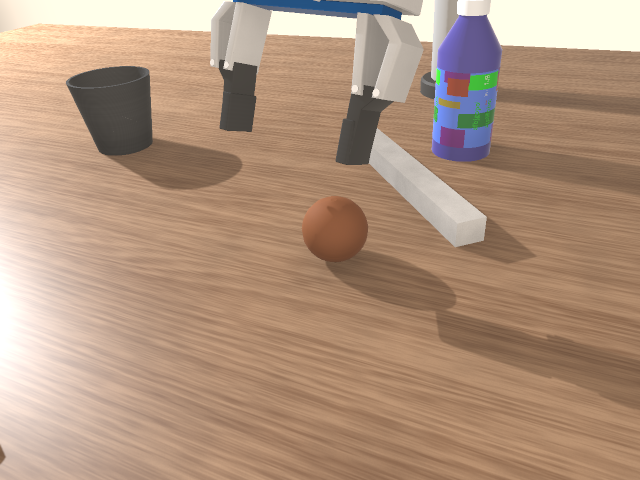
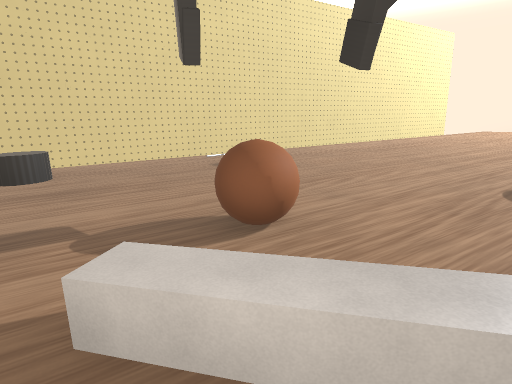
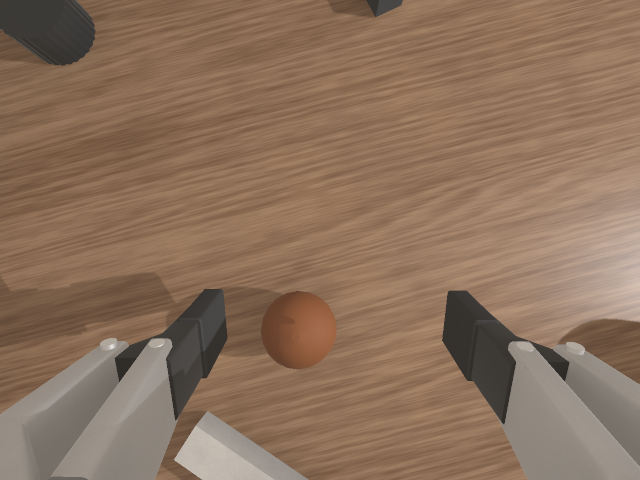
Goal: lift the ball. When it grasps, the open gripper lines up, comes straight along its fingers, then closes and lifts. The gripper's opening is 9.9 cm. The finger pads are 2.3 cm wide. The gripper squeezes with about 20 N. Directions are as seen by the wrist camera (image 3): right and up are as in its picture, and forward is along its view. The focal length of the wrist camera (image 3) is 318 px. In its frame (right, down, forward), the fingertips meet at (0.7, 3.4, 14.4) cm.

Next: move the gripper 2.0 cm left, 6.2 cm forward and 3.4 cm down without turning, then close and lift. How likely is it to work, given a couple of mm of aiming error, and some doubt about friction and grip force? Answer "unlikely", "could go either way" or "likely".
could go either way

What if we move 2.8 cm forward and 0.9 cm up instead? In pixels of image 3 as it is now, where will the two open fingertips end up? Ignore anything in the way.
(240, 286) and (423, 288)

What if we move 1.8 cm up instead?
(225, 275) and (444, 276)
